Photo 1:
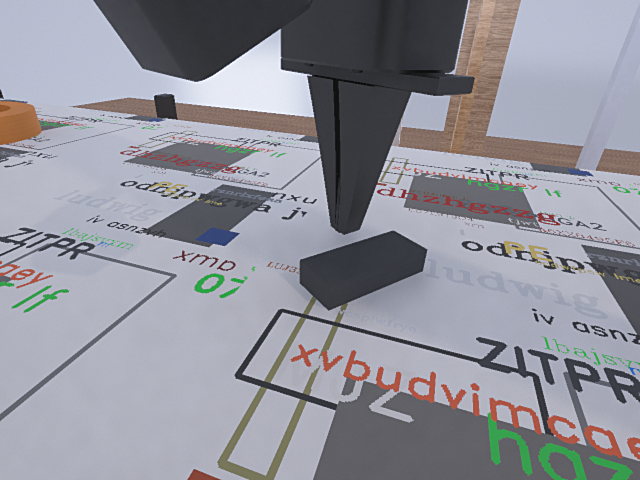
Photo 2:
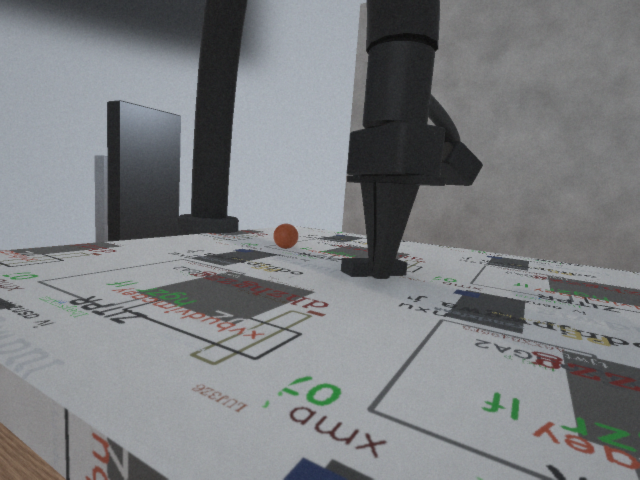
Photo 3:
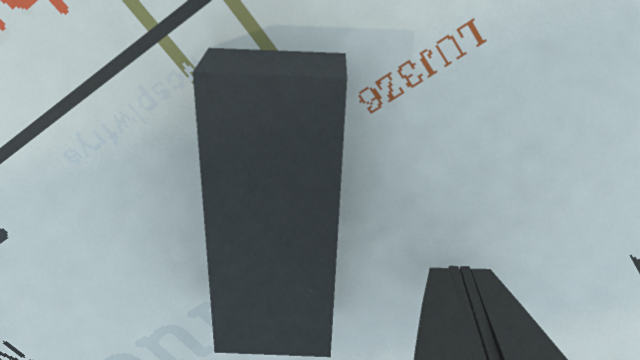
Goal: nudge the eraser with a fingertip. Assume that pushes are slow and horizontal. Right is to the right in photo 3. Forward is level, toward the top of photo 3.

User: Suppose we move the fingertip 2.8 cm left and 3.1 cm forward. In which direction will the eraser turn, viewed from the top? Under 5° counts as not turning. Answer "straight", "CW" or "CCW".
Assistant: CCW

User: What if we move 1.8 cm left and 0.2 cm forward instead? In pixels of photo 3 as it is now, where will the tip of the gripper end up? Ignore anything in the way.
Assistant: (364, 280)
